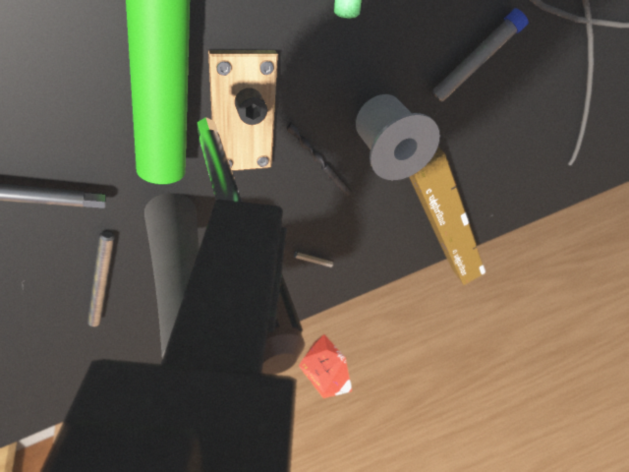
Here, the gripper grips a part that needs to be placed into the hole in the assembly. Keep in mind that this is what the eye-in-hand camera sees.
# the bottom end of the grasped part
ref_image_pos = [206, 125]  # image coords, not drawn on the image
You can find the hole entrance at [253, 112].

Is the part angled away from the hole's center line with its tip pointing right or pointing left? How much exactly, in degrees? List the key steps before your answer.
Tip at [206, 125]
50 mm back along its center line: [229, 202]
If it were straight, that would be at [227, 202]
The difference has a component of 2.2 px right
At about 3.11 px/mm, that's 2.2 / 3.11 = 0.7 mm
Its back end leans asin(0.7 / 50) = 1° that way, so its tip points left
So: 1° left
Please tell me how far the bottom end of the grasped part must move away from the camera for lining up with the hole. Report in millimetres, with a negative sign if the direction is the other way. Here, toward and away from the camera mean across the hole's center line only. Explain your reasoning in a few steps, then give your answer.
Tip at [206, 125], hole at [253, 112]
Gap along the axis ≈ 23.1 mm
Pushed straight in, it lands at [199, 99]
Its miss has a component of 28.5 px closer to the camera
Scale that way ≈ 2.06 px/mm
Offset = 28.5 / 2.06 = 13.8 mm
So: 13.8
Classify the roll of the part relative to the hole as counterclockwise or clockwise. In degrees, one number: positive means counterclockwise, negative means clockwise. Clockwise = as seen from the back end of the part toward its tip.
0
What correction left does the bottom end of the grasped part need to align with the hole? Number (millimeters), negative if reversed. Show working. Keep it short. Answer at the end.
Tip at [206, 125], hole at [253, 112]
Gap along the axis ≈ 23.1 mm
Pushed straight in, it lands at [199, 99]
Its miss has a component of 46.8 px left
Scale that way ≈ 2.2 px/mm
Offset = 46.8 / 2.2 = 21.3 mm
So: -21.3
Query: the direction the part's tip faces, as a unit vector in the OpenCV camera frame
[-0.32, -0.67, 0.66]
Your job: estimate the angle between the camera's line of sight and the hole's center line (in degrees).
30
